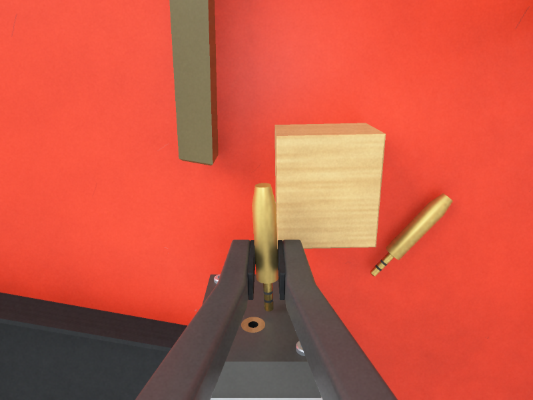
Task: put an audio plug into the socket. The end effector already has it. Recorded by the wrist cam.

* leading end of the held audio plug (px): (269,309)
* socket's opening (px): (253,324)
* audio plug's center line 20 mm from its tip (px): (266,263)
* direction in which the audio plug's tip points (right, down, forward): [0.04, 0.94, 0.33]
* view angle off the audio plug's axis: 54.2°
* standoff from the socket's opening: 2.0 mm
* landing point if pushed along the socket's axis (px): (269,314)
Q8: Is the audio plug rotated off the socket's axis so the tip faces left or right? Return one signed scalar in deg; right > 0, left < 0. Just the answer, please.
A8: 2.5
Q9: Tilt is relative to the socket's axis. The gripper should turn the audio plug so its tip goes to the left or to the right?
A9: So the tip goes to the left.
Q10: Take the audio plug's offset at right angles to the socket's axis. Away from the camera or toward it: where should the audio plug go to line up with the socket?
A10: Toward it
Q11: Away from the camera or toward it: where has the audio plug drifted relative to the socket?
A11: Away from it
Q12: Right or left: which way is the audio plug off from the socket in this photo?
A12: It's off to the right.
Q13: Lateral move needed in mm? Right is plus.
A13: -6.0 mm
